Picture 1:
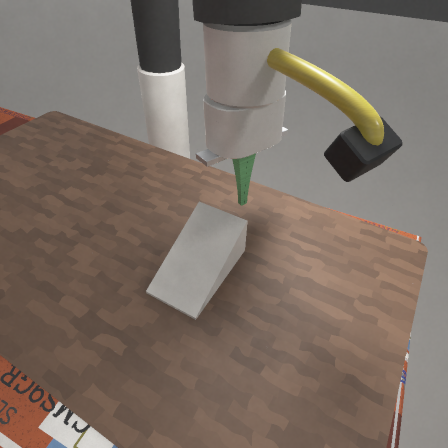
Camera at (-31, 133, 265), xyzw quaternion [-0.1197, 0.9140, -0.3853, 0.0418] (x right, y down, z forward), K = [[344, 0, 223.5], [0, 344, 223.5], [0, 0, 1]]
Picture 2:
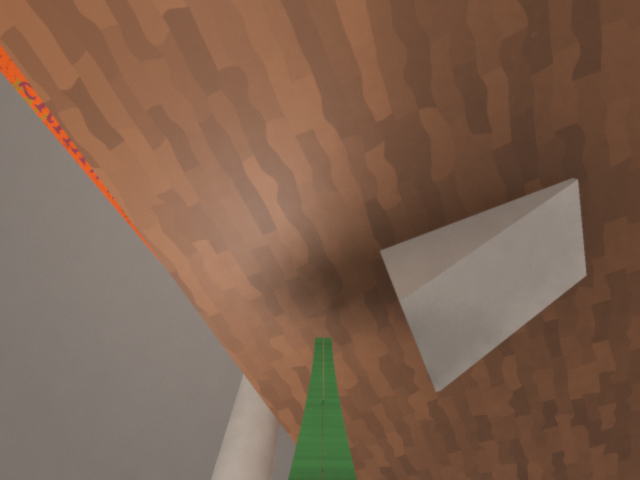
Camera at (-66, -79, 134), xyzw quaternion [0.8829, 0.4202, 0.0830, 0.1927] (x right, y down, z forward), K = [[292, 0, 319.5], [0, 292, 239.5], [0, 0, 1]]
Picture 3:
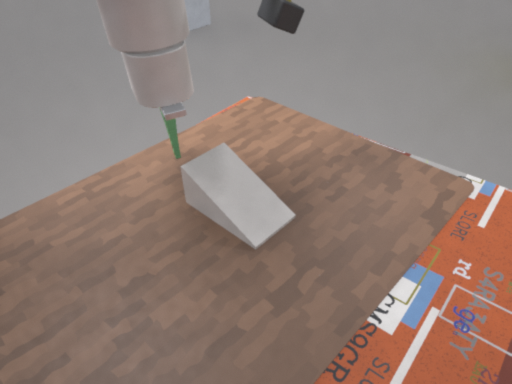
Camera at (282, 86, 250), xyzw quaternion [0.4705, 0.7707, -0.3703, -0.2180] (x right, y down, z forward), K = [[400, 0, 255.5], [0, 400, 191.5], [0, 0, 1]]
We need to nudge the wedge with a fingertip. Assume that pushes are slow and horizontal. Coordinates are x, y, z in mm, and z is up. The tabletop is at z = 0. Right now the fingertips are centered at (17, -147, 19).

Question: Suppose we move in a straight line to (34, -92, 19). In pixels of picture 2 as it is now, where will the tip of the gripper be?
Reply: (435, 306)

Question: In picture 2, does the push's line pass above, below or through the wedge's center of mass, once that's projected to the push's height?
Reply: Through it

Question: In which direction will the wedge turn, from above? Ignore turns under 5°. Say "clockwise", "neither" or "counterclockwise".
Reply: neither

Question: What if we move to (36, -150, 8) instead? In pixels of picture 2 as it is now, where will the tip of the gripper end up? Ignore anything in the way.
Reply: (340, 348)

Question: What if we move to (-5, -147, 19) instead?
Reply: (294, 312)
